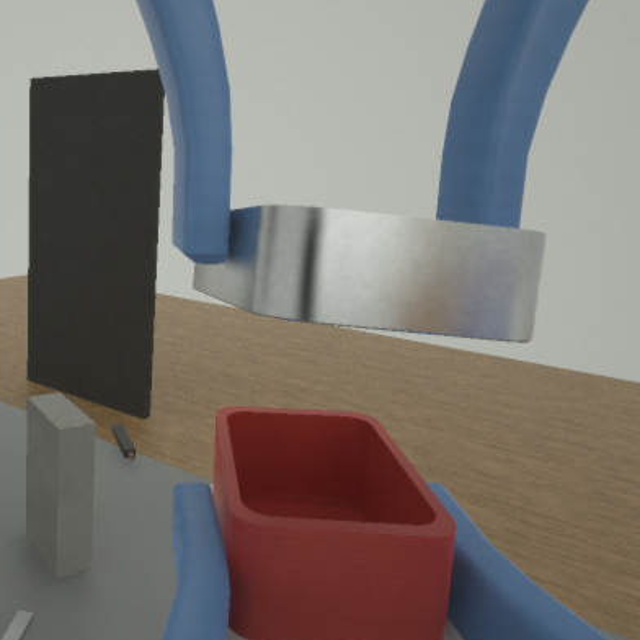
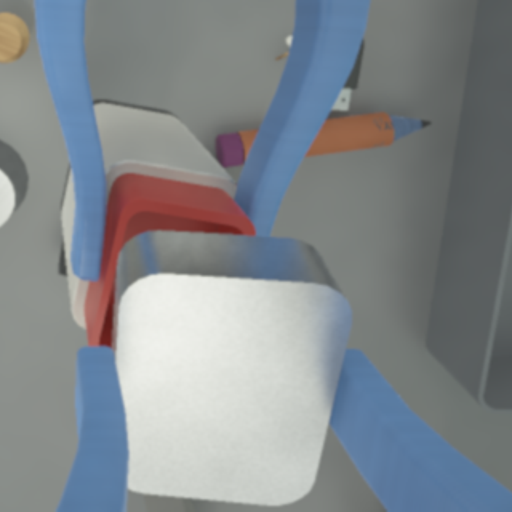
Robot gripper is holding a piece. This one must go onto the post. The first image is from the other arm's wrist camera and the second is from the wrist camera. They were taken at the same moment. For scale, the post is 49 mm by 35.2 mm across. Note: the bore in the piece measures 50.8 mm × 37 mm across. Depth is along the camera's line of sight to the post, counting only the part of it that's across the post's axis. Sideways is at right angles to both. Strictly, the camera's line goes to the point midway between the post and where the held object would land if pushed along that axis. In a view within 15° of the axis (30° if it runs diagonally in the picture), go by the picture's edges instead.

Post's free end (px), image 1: (314, 458)
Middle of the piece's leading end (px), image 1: (329, 309)
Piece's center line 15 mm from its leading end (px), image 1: (340, 223)
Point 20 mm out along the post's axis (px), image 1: (321, 356)
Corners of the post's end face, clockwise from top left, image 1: (214, 405), (372, 412), (469, 539), (231, 524)
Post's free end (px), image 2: (170, 293)
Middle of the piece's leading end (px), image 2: (208, 344)
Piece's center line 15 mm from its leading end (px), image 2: (221, 398)
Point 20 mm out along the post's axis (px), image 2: (188, 338)
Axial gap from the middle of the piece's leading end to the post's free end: 30.3 mm
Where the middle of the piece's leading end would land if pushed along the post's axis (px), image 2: (177, 274)
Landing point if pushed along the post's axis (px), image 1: (318, 472)

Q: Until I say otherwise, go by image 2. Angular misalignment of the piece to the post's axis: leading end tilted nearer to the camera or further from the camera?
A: Nearer

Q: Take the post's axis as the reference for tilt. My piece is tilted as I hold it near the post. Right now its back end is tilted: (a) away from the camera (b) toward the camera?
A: a

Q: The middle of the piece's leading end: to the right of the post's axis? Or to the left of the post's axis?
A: Right

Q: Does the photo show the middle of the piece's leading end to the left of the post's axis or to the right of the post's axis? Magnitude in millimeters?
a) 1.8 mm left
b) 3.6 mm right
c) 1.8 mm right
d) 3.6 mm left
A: b

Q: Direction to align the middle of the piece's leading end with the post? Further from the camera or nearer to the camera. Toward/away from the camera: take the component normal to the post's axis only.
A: Further

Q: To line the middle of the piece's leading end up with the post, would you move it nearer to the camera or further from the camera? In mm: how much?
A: Further, 4.4 mm

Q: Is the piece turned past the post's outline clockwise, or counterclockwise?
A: counterclockwise

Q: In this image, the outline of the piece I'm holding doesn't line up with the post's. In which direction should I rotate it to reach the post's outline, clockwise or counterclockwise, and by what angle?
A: Clockwise, 10°.

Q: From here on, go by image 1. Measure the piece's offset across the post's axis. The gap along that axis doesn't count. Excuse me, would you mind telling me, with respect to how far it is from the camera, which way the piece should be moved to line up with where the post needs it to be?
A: Farther from the camera

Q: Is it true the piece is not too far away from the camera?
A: Yes
